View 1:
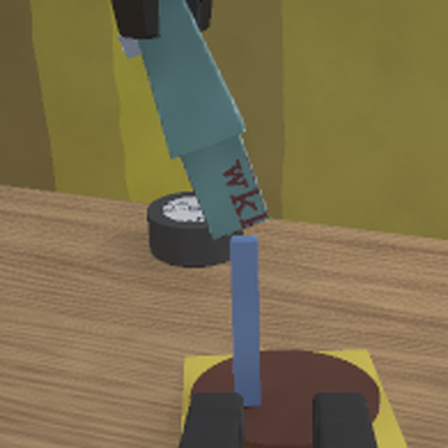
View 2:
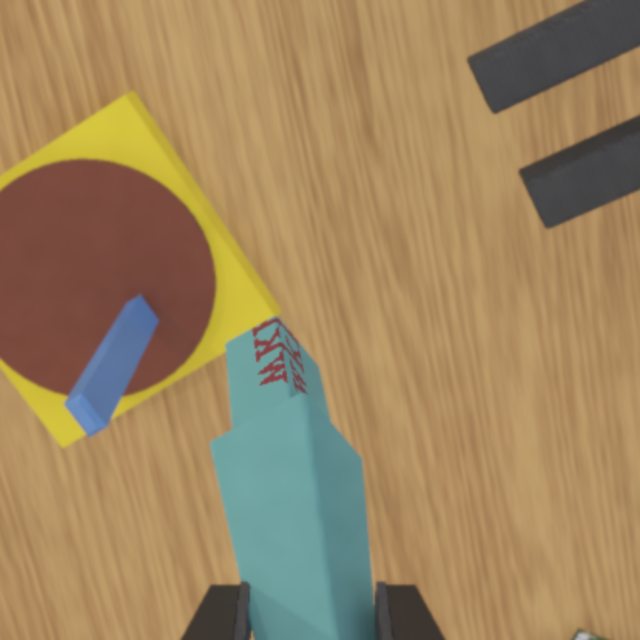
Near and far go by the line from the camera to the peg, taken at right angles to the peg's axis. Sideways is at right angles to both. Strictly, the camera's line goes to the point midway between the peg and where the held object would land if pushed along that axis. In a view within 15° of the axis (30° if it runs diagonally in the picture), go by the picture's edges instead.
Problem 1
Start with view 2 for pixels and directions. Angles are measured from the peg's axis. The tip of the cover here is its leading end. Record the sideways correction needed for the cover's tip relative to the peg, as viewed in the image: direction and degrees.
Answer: Right, 14°
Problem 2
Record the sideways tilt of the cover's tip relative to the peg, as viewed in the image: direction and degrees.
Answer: Left, 14°
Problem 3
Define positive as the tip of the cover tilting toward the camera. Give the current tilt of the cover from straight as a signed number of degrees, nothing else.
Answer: 14
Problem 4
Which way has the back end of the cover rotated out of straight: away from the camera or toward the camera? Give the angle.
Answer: Away from the camera, 14°
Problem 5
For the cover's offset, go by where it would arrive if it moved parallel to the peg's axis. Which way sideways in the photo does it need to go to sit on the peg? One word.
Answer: left
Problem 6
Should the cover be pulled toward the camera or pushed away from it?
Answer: pushed
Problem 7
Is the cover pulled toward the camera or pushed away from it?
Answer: pulled
